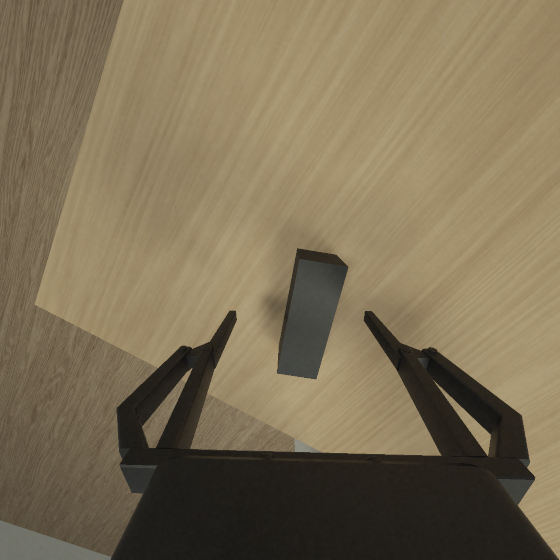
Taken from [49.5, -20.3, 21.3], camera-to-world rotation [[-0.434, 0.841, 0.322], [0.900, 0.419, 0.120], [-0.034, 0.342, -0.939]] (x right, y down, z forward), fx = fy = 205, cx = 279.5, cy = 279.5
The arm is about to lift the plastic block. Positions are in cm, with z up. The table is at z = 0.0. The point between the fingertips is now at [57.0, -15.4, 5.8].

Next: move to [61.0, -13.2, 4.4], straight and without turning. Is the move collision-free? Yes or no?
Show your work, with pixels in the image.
Path of the gripper's tip: [299, 315] to [300, 348]
Height above the table: 5.8 cm to 4.4 cm
Nothing is in the way.
Answer: Yes

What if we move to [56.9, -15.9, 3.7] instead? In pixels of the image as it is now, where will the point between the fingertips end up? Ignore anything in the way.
[294, 301]

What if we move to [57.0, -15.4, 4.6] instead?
[299, 309]
